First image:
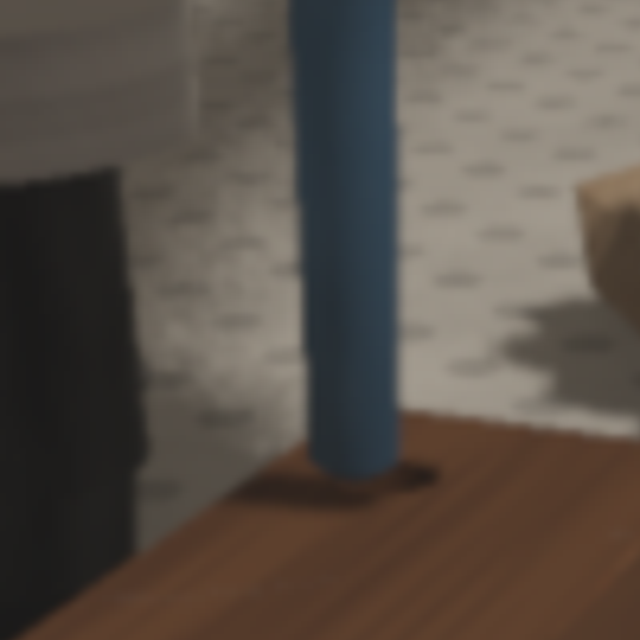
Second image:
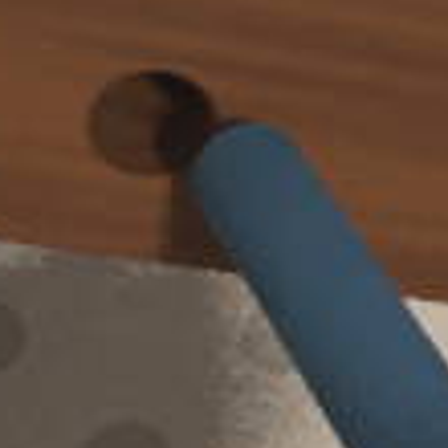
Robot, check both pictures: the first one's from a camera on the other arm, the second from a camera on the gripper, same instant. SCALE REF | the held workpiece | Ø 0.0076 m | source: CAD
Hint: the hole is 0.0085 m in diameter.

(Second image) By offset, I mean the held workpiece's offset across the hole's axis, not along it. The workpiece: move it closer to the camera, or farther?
Closer
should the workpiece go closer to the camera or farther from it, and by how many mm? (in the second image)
closer to the camera, 2.0 mm
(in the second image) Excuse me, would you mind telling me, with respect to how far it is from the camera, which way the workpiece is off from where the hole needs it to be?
Too far from the camera
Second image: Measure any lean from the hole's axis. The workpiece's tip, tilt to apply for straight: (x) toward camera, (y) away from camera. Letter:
x
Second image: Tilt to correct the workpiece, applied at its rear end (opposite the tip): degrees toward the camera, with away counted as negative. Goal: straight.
-3°
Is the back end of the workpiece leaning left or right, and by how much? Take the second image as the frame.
Right, 12°
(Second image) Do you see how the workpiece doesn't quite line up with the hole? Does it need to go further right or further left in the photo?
It needs to go further left.
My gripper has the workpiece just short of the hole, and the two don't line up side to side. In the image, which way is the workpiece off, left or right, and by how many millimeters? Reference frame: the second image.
Right, 5.7 mm
